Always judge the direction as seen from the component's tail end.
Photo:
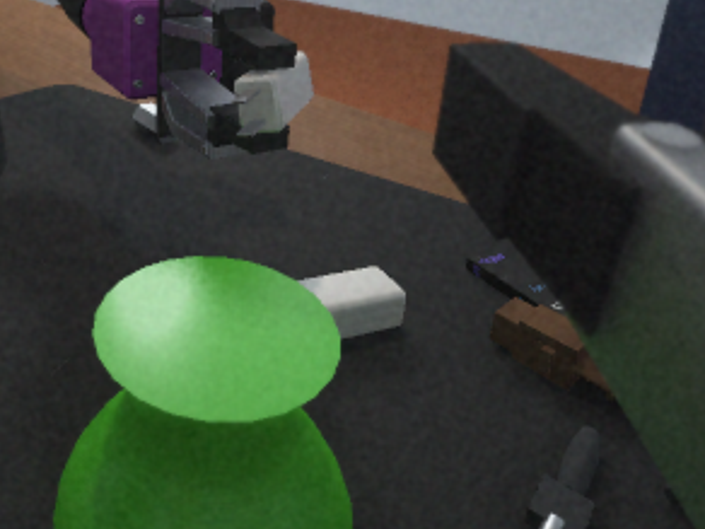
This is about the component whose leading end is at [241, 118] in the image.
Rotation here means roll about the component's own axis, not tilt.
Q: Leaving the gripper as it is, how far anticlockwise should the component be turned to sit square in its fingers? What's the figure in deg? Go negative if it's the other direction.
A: 15
